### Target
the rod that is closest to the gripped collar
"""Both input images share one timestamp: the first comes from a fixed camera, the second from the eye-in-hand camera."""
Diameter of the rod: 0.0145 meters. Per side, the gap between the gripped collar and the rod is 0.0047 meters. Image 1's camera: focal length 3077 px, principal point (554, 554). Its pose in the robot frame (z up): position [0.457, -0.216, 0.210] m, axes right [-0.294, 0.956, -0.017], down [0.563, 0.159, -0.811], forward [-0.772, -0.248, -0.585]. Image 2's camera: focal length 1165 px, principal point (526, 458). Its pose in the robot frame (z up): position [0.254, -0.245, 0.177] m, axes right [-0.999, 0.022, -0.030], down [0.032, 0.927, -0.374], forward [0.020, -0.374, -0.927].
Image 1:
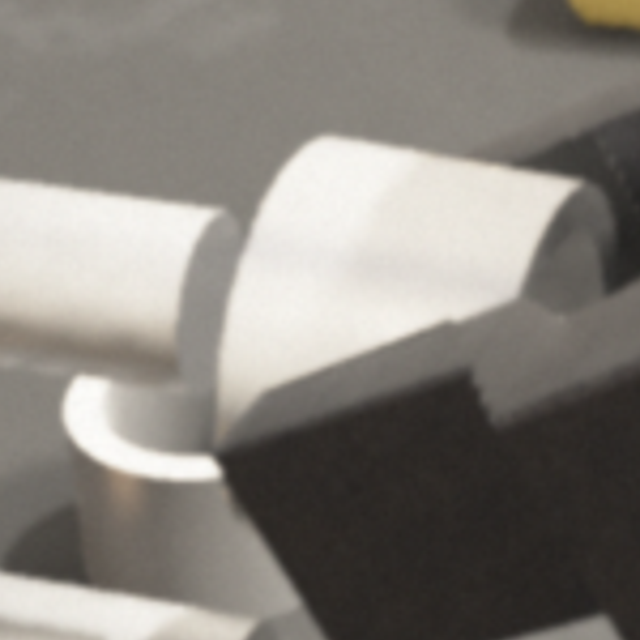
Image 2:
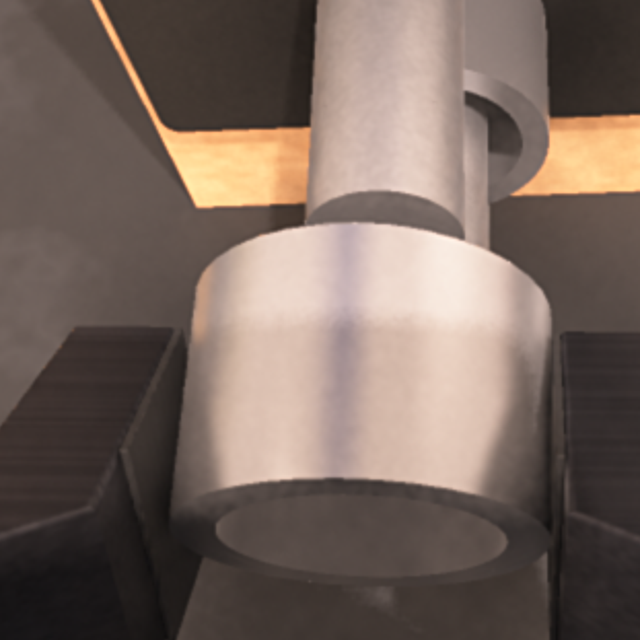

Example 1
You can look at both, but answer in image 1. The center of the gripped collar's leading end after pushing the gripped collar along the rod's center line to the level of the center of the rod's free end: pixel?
(210, 326)
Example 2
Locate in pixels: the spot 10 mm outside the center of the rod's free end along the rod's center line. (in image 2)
(382, 334)
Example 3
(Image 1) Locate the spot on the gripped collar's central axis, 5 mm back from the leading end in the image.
(356, 350)
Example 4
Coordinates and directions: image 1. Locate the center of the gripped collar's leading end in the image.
(296, 339)
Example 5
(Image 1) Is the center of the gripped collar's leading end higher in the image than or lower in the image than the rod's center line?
lower
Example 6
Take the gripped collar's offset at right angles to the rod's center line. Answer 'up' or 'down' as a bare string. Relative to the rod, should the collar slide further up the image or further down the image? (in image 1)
up
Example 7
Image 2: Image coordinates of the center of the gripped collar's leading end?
(376, 315)
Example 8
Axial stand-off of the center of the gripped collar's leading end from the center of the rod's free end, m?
0.007 m
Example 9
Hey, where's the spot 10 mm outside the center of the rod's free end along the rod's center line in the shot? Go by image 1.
(333, 322)
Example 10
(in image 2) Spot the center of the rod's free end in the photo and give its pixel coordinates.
(385, 237)
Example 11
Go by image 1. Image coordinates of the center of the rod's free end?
(212, 304)
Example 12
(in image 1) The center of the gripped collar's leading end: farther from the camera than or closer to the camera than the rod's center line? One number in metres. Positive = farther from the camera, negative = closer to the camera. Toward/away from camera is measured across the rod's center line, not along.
0.000
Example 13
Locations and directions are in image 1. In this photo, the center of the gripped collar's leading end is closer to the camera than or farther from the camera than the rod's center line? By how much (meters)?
0.000 m
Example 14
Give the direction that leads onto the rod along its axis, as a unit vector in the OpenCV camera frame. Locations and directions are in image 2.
[-0.02, -0.93, 0.37]
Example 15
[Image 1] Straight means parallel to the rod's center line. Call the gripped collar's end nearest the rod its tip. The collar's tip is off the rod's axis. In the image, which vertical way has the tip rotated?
Up
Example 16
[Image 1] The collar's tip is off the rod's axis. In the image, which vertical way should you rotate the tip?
Down
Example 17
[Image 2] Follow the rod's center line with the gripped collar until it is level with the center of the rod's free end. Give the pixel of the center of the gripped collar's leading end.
(378, 246)
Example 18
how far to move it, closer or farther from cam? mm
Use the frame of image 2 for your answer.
closer, 2 mm
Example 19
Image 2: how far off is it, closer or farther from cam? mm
farther, 2 mm
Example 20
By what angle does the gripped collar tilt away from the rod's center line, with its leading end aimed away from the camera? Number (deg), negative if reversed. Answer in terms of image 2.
-2
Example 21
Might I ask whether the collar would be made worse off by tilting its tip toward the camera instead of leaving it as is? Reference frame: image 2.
Yes
